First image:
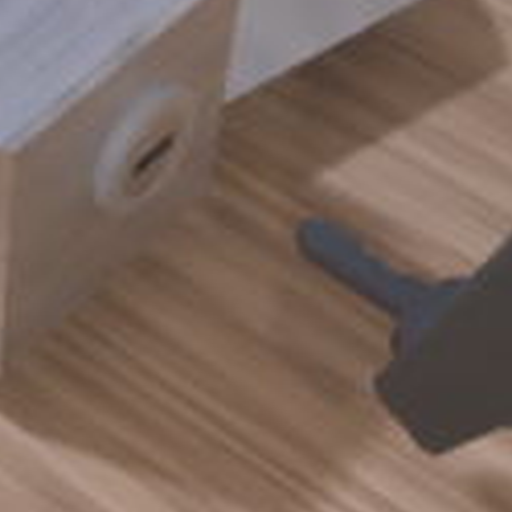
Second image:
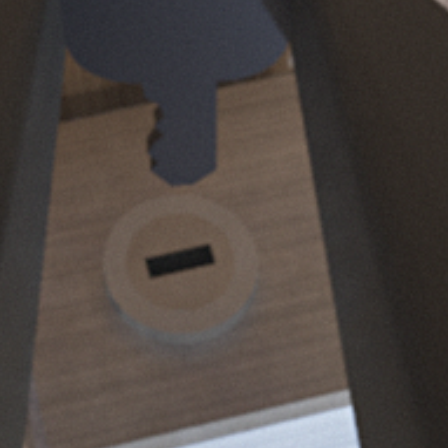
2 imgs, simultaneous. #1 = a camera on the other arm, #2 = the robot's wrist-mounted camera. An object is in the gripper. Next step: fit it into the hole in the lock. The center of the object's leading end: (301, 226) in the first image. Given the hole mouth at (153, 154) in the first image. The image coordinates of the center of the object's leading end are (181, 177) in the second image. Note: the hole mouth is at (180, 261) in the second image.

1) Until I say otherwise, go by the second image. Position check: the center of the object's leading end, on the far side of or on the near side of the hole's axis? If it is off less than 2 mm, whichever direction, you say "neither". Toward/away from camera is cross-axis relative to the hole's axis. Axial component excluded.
Near side

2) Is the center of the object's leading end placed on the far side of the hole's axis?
No

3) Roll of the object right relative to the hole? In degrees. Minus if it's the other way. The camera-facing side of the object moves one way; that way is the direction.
-13.7

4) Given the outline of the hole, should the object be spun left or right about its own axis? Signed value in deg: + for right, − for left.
13.7

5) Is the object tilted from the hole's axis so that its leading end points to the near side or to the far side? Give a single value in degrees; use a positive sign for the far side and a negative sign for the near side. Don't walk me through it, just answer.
-2.1
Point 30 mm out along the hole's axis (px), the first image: (326, 264)
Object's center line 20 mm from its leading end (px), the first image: (422, 308)
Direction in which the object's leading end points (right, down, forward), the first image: [-0.74, -0.57, 0.36]
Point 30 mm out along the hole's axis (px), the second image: (177, 126)
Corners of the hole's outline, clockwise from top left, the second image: (144, 258), (209, 243), (216, 264), (150, 279)
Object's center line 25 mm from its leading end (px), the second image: (176, 31)
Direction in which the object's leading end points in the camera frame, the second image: [0.07, 0.69, 0.72]
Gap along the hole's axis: 24.8 mm
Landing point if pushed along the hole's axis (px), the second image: (183, 284)
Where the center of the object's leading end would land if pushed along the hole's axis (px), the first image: (157, 136)
